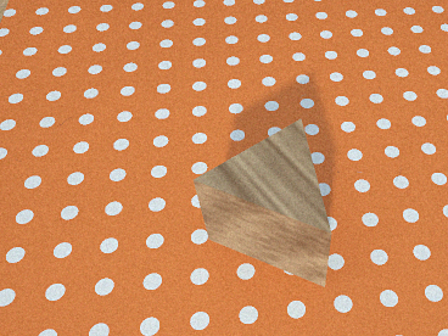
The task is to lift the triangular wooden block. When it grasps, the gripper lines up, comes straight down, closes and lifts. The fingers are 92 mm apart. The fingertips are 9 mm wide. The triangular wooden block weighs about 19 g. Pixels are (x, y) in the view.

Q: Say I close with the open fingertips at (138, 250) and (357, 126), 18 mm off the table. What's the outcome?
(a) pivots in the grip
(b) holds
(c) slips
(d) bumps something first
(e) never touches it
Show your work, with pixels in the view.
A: Way in: clear.
The fingers overlap it by 19 mm from their tips.
Width at the pads: 42 mm
Once gripped, the pads press on it head-on.
Weight: about 19 g
Center of mass: (276, 206), 13 mm horizontally from the middle of where it's gripped
The pads can hold that.
Answer: b
